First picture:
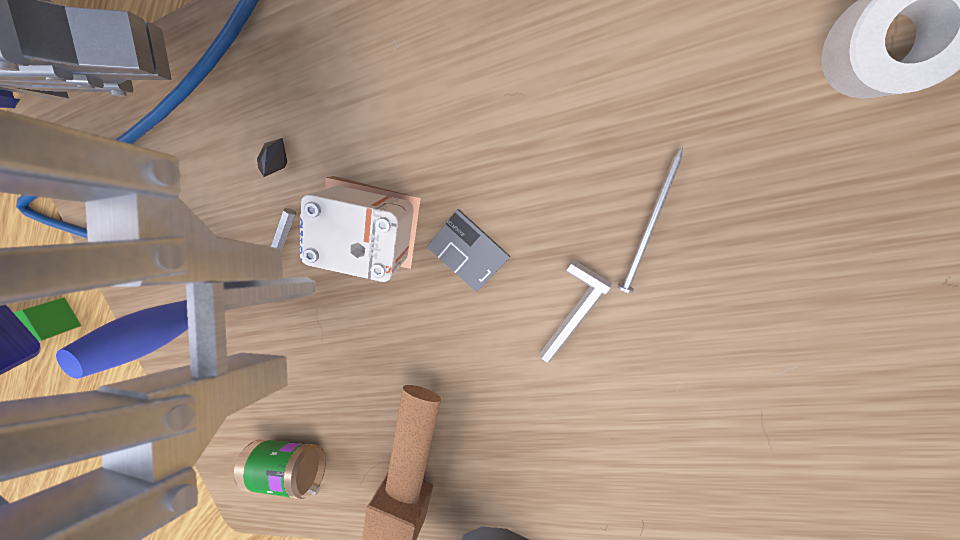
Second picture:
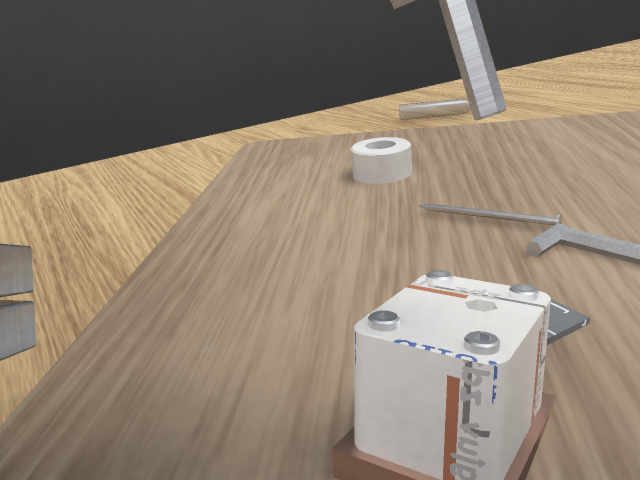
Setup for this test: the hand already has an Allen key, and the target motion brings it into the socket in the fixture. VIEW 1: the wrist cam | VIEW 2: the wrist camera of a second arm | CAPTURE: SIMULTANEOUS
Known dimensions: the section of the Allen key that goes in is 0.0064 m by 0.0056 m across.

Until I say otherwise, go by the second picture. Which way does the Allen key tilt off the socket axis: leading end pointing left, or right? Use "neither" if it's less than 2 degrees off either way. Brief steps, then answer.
Leading end at (490, 115)
20 mm back along its center line: (461, 15)
If it were straight, that would be at (497, 6)
The difference has a component of 35.7 px left
At about 5.47 px/mm, that's 35.7 / 5.47 = 6.5 mm
Its back end leans asin(6.5 / 20) = 19° that way, so its leading end points right
So: Right
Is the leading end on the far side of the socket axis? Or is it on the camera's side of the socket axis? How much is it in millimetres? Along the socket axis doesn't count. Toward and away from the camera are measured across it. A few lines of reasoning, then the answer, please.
The second picture: leading end at (490, 115), socket at (481, 305)
The first picture: leading end at (307, 286), socket at (357, 250)
Let g be the gap along the axis, d the offset away from the second picture's camera, and s the offset to the right in the second picture
s ≈ -0.3 mm
In the second picture it looks 36.9 mm out along the axis: 0.93 g + 0.37 d = 36.9
In the first picture it looks 19.6 mm out along the axis: 0.47 g - 0.75 d + 0.46 s = 19.6
Solving: g = 40.1 mm, d = -1.2 mm
So: Camera's side, 1.2 mm
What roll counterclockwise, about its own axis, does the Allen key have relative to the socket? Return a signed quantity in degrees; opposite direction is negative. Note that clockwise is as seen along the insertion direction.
14
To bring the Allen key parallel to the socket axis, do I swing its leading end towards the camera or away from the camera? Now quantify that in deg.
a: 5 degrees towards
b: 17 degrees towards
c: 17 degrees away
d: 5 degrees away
d
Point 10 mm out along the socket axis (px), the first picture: (348, 257)
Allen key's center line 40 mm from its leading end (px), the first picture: (222, 296)
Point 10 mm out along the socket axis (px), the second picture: (483, 261)
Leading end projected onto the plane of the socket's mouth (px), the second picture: (479, 307)
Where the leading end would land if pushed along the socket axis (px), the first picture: (355, 249)
